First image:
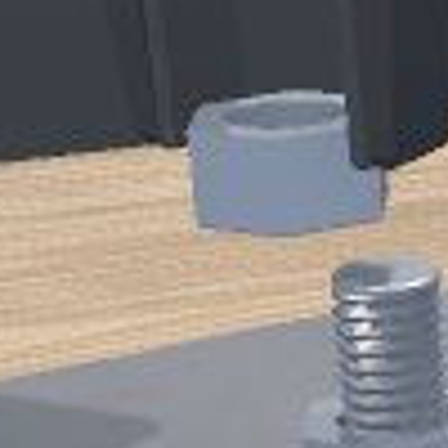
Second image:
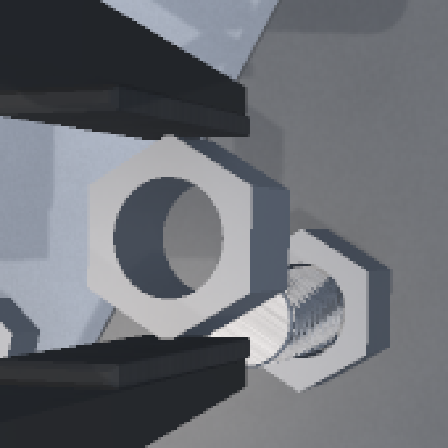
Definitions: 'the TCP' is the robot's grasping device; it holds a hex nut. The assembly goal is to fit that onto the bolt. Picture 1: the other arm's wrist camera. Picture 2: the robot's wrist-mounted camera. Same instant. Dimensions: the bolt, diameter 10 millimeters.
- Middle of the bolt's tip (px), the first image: (385, 271)
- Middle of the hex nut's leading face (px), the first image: (294, 210)
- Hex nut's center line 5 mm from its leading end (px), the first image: (289, 154)
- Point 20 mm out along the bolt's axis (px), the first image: (368, 40)
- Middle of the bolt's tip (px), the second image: (247, 319)
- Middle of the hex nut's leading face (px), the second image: (213, 237)
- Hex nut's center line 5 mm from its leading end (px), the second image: (187, 237)
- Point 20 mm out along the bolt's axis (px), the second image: (138, 338)
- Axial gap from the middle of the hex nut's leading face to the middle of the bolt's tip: 4.9 mm
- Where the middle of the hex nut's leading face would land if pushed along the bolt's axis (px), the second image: (236, 237)
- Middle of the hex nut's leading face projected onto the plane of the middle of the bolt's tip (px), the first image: (299, 264)
